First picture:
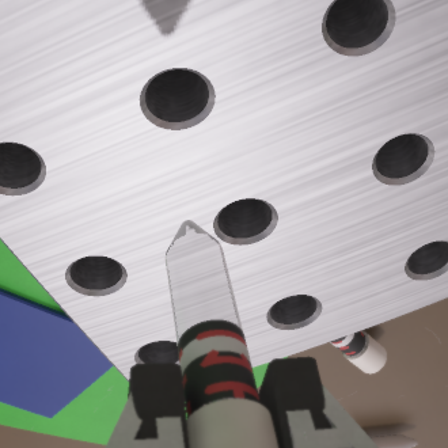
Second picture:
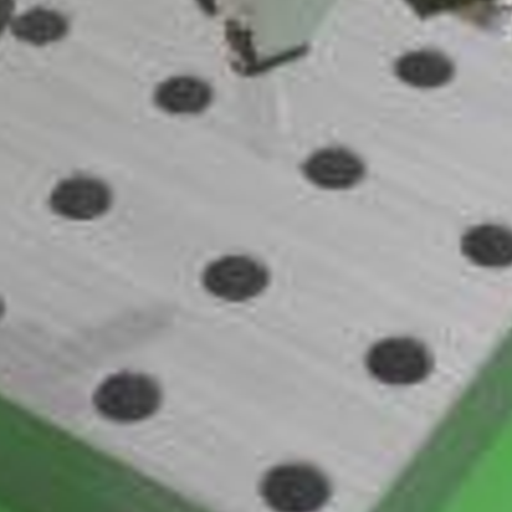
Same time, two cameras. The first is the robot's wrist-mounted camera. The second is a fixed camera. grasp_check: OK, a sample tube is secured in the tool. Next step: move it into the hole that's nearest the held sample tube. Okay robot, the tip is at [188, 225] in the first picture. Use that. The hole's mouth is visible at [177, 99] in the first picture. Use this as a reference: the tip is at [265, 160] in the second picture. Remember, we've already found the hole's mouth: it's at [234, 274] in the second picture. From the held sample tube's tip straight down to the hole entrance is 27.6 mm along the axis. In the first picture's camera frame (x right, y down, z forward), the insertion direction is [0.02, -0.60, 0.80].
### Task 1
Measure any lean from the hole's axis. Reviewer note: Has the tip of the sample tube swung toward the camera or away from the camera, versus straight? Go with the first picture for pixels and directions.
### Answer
The tip has swung 8° away from the camera.
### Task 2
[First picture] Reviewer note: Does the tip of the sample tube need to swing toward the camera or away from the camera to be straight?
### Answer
The tip needs to swing 8° toward the camera.
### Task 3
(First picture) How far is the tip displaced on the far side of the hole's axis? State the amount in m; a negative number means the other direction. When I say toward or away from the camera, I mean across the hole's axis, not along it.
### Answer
+0.0047
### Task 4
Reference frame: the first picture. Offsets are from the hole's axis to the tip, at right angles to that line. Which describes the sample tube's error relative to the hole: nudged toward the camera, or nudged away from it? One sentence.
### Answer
It's nudged away from the camera.
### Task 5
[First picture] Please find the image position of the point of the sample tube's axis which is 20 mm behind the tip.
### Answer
[205, 310]
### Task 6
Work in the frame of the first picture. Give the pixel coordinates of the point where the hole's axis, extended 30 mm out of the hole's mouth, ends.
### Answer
[194, 214]
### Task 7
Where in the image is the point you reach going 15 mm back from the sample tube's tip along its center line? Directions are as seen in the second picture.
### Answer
[258, 103]
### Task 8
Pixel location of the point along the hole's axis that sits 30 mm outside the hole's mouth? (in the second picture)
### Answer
[242, 157]
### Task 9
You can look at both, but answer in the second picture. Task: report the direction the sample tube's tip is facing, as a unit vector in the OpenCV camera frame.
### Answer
[0.09, 0.80, 0.59]
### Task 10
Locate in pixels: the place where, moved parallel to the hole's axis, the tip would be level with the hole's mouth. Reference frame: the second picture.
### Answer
[257, 266]
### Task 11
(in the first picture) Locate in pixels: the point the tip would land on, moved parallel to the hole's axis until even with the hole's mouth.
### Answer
[174, 121]
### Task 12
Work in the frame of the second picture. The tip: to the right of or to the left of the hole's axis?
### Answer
right
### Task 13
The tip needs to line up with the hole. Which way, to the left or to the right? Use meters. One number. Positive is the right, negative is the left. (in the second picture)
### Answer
-0.0043
